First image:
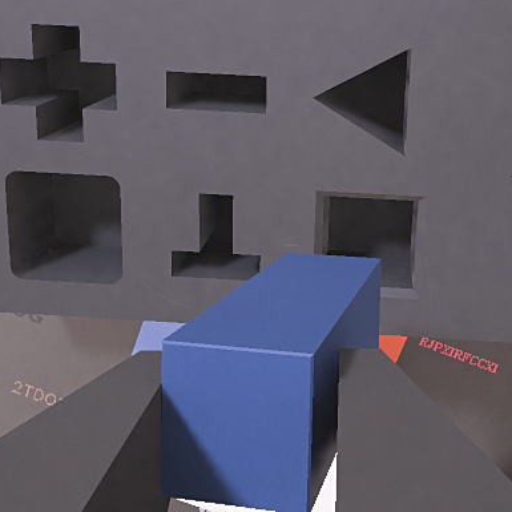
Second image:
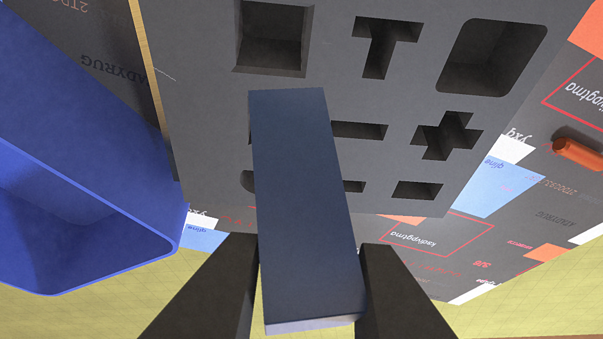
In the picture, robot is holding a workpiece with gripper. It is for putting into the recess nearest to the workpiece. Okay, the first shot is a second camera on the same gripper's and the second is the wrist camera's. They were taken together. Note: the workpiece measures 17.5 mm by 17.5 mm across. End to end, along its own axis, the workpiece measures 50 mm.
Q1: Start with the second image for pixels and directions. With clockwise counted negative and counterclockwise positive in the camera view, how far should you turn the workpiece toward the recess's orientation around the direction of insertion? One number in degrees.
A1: -2°

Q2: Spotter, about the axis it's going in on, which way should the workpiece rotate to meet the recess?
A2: Clockwise

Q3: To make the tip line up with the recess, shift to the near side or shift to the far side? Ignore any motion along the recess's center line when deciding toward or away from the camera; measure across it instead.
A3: Near side

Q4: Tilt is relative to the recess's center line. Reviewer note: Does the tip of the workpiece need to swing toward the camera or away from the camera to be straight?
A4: The tip needs to swing 11° away from the camera.

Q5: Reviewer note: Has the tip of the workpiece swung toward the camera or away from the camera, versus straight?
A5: The tip has swung 11° toward the camera.

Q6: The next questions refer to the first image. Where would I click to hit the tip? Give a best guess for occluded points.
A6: (332, 303)

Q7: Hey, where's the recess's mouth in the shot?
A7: (368, 245)

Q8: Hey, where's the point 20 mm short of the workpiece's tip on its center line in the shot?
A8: (304, 338)

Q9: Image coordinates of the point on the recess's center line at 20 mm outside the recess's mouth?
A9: (366, 285)

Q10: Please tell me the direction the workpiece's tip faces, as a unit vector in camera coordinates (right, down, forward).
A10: [0.17, 0.00, 0.99]

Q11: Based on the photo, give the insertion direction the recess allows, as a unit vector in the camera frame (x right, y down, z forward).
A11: [0.03, -0.20, 0.98]

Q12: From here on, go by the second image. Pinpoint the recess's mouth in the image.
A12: (269, 40)

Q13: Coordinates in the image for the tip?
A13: (284, 111)

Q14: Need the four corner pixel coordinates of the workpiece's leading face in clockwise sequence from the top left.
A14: (247, 89), (322, 86), (314, 130), (251, 134)

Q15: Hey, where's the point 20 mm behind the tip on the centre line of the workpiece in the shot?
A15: (293, 181)

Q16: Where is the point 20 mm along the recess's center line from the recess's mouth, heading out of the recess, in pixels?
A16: (264, 77)

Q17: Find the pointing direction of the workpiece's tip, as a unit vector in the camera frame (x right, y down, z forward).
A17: [-0.13, -0.86, 0.50]

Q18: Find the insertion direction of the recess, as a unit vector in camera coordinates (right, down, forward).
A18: [0.00, -0.74, 0.68]

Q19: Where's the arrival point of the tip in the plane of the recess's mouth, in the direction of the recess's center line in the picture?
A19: (288, 47)

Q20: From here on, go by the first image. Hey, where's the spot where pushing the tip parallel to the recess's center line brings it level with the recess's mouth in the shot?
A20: (343, 236)

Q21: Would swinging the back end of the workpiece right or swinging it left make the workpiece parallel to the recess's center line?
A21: Right

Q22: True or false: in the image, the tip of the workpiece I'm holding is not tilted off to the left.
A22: True
